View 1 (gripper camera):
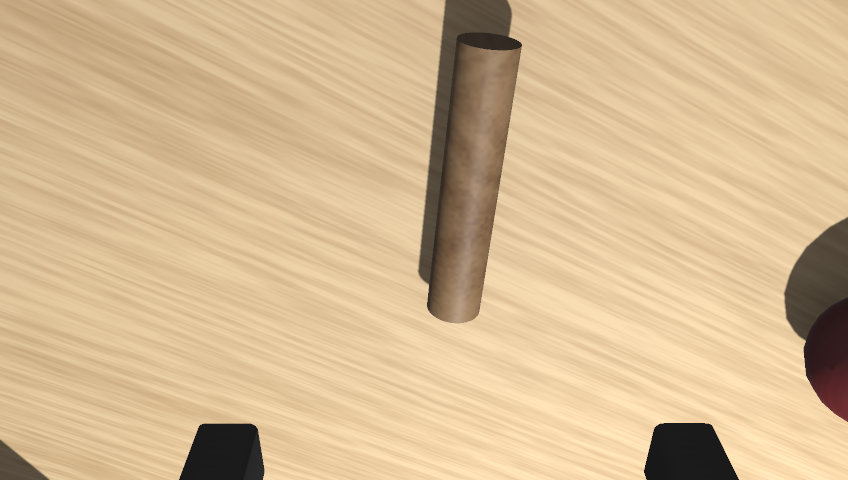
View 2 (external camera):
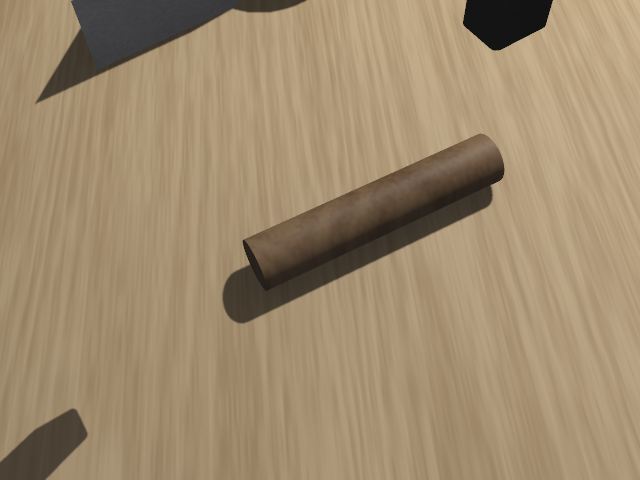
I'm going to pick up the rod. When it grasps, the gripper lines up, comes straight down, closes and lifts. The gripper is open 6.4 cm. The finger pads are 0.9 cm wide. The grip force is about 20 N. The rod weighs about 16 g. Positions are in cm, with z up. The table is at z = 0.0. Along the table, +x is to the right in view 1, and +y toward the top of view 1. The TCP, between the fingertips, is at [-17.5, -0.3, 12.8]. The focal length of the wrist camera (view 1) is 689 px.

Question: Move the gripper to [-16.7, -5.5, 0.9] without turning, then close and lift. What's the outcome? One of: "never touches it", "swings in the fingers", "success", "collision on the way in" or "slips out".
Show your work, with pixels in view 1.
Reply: Open fingertips: [367, 295] and [548, 295]
Their height above the table: 0.9 cm
Way in: clear.
The fingers overlap it by 1.0 cm from their tips.
Width at the pads: 1.8 cm
Once gripped, the pads press on it about 5° from head-on.
Weight: about 16 g
Center of mass: [469, 188], 4.3 cm horizontally from the middle of where it's gripped
The pads can hold that.
Answer: success

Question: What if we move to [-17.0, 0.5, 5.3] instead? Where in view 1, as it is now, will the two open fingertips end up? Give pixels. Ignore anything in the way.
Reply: [335, 199] and [588, 199]

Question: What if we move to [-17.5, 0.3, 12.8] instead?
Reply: [257, 421] and [654, 421]
